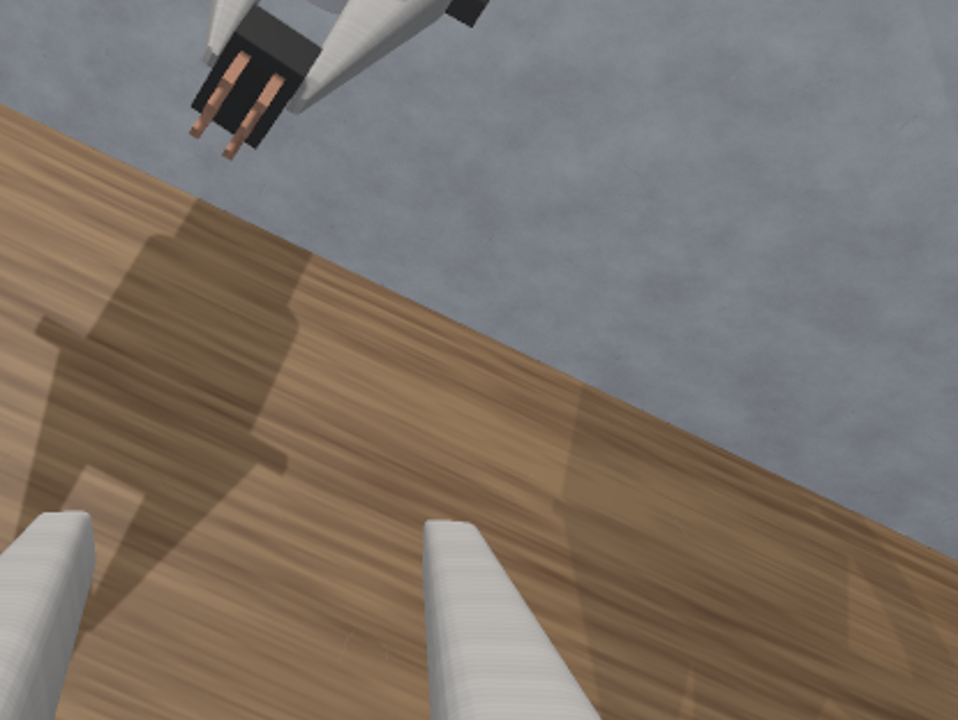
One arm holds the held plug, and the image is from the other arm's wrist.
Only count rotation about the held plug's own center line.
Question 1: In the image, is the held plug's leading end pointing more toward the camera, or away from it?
Toward
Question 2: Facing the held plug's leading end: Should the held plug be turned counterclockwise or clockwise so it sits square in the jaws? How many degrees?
Counterclockwise, 4.7°
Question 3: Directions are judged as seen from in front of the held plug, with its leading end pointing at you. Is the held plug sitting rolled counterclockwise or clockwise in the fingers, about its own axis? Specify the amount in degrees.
Clockwise, 4.7°
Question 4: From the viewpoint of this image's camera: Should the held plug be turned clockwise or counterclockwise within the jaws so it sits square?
Counterclockwise
